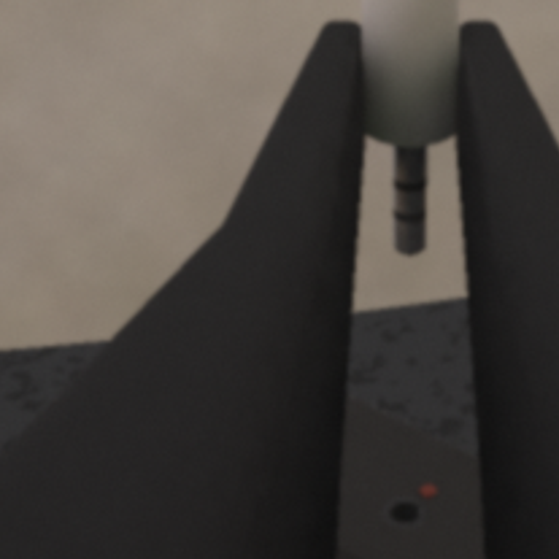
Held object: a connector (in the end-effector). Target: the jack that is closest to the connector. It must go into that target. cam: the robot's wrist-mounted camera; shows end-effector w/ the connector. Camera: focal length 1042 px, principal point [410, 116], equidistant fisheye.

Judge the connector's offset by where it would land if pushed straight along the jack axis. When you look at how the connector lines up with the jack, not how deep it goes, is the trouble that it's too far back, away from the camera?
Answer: Yes
